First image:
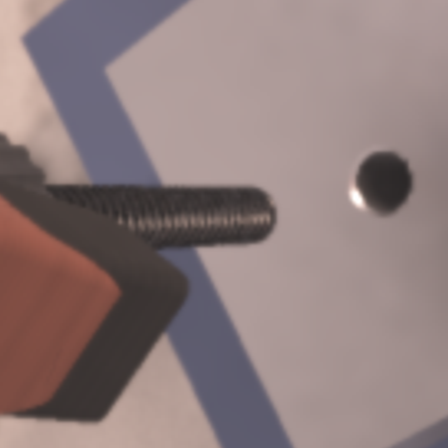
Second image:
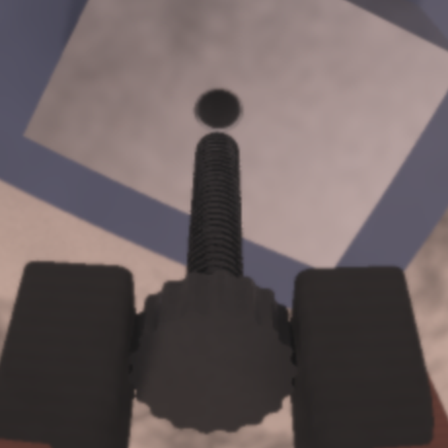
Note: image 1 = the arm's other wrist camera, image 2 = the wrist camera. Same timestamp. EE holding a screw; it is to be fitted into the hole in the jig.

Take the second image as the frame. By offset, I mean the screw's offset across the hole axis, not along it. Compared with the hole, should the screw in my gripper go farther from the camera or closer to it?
It should go farther from the camera.

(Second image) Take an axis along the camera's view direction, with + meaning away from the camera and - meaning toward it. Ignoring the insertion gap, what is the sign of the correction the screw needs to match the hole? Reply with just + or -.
+

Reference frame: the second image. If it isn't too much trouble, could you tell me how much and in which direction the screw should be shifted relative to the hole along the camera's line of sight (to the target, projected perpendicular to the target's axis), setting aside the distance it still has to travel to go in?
3.1 mm away from the camera
